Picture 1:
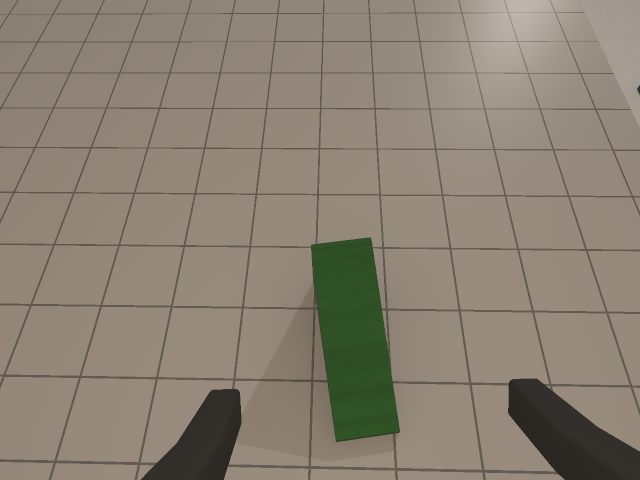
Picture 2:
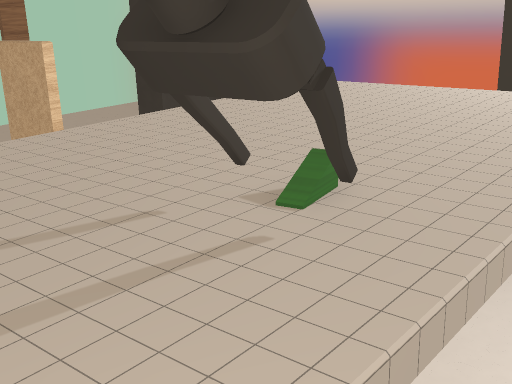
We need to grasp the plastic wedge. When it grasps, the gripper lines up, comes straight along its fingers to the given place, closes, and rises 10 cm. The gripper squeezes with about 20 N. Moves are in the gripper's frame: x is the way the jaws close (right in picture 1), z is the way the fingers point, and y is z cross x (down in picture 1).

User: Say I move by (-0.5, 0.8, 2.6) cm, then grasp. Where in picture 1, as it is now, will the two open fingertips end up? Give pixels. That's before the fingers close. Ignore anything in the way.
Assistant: (240, 393) and (465, 385)

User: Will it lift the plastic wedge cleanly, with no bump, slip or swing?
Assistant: Yes.
